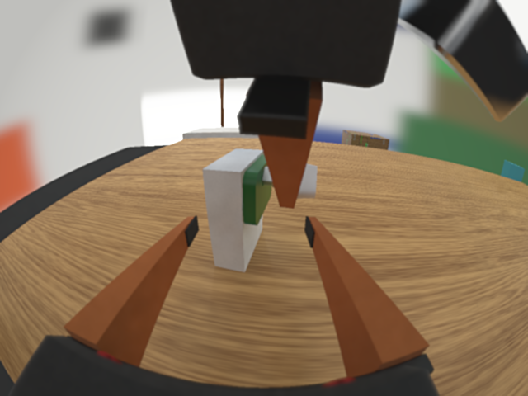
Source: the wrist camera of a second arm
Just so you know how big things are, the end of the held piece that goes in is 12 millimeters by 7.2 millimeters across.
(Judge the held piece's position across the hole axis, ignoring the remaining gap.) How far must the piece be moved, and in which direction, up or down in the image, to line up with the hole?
1.4 mm down
